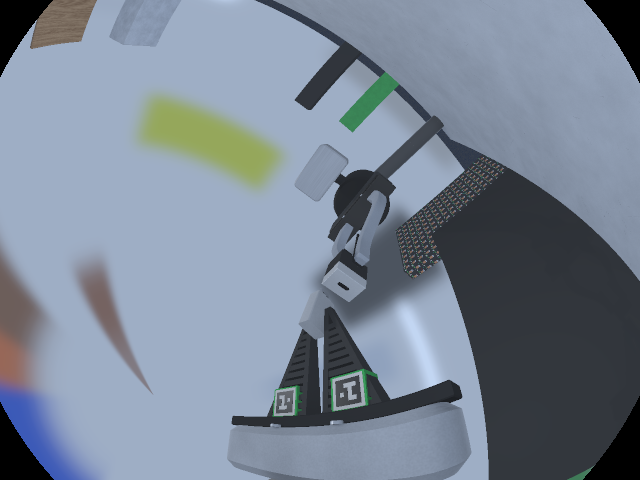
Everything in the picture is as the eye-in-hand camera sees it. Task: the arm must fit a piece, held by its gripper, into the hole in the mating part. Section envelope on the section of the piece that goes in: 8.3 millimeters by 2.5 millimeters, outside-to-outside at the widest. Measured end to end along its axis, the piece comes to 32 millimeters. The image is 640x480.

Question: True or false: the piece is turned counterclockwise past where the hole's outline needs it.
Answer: False

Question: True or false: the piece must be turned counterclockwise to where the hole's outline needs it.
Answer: True

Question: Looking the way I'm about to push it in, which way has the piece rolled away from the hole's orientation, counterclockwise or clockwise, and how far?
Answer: Clockwise, 17°.

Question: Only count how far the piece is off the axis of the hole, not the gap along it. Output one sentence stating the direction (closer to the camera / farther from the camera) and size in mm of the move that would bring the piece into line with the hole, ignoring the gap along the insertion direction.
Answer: Move it 7.9 mm closer to the camera.

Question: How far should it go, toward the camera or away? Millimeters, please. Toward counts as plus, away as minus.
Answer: +7.9 mm

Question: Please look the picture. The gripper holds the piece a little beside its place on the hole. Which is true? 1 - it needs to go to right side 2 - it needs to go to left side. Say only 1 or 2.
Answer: 1

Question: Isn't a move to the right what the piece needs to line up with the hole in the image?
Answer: Yes

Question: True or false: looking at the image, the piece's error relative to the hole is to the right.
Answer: False
